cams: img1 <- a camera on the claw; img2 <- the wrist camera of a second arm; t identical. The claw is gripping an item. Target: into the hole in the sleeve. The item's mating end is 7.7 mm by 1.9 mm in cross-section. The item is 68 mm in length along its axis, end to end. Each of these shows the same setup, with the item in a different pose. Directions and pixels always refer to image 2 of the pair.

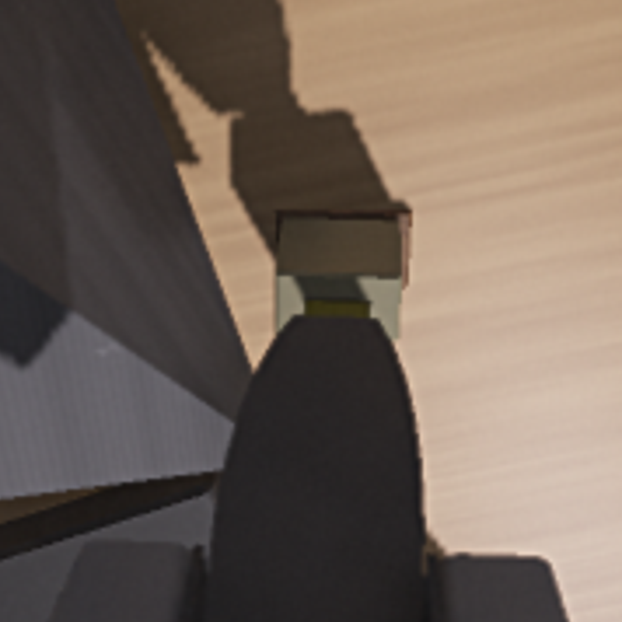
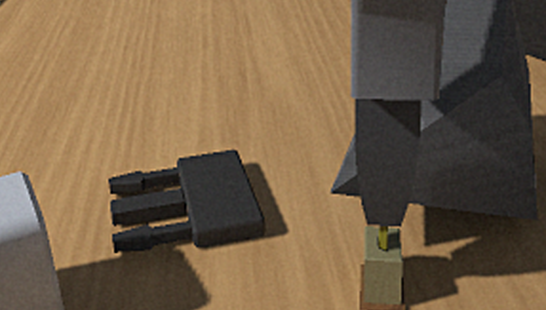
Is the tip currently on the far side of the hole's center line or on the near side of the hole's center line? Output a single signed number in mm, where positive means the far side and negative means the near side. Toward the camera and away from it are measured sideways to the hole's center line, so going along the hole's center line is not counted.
0.0
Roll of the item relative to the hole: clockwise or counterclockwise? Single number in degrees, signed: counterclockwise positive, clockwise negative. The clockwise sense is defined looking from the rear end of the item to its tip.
0.0
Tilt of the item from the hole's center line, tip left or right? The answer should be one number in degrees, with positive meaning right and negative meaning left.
0.0
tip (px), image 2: (382, 241)

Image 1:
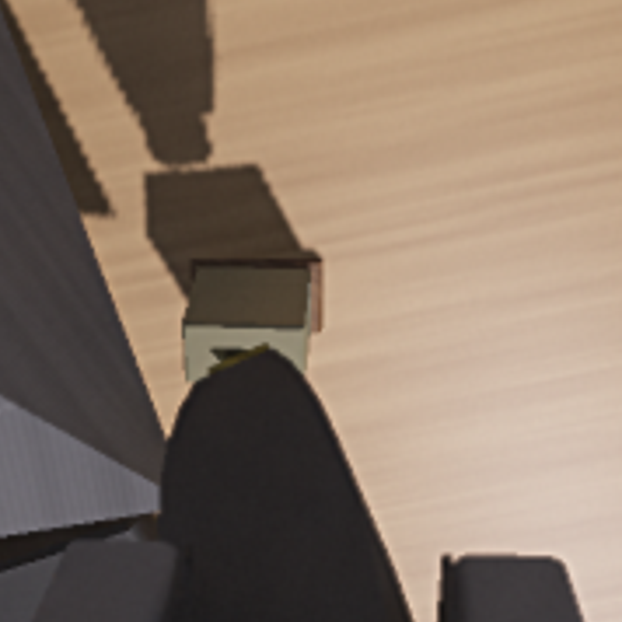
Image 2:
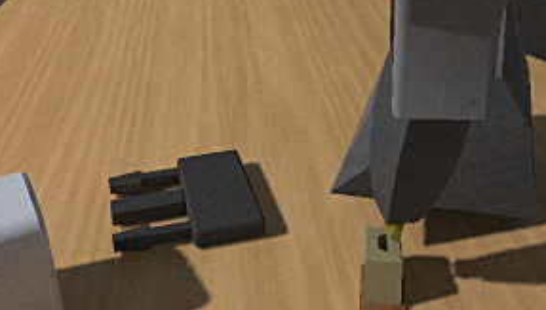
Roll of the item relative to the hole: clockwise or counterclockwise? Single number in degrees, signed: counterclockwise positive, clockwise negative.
20.7
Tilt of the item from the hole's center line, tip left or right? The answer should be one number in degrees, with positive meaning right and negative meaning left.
-8.8
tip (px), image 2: (390, 232)

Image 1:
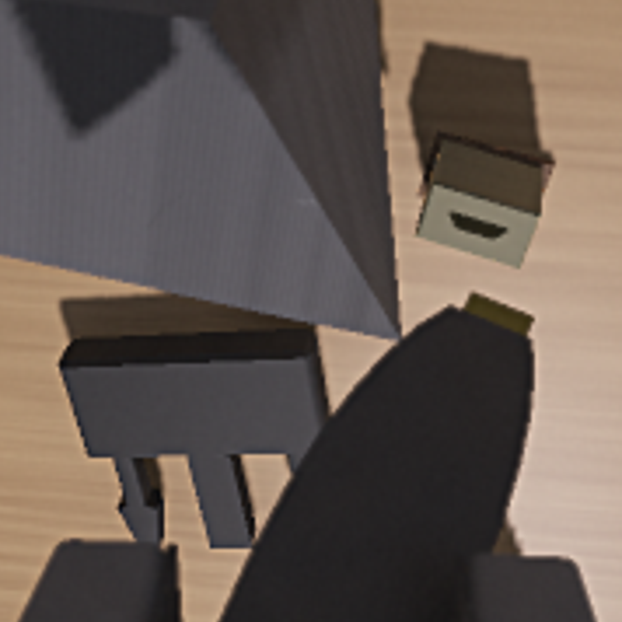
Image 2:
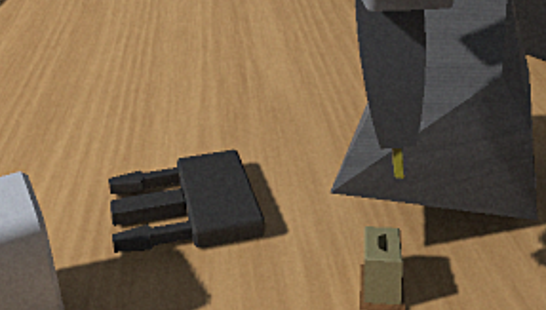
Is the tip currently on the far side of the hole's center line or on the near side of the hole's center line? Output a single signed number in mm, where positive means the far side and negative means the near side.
-3.5
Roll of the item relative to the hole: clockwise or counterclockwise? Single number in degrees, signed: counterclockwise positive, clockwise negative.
2.2
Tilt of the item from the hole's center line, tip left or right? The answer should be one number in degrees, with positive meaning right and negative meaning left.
5.3
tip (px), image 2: (398, 174)

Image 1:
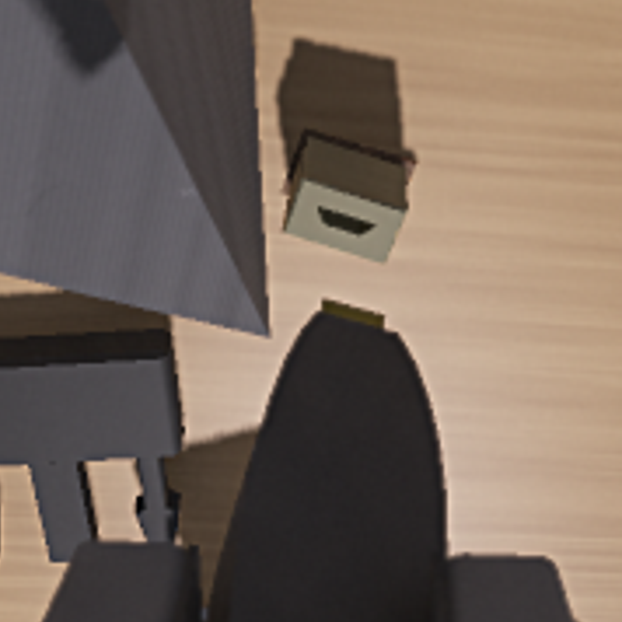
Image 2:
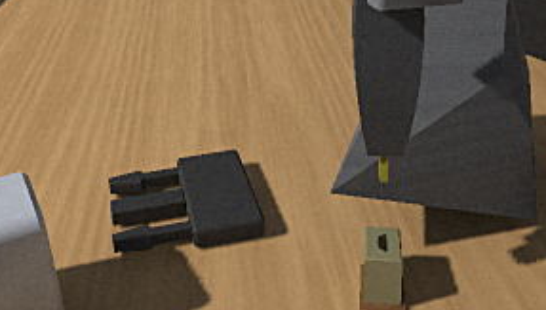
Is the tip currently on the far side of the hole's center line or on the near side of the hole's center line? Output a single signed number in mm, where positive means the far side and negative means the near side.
-1.8
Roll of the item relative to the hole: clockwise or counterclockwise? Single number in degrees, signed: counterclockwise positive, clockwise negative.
3.2
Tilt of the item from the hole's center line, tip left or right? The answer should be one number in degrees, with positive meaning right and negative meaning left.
0.2
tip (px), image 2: (382, 176)
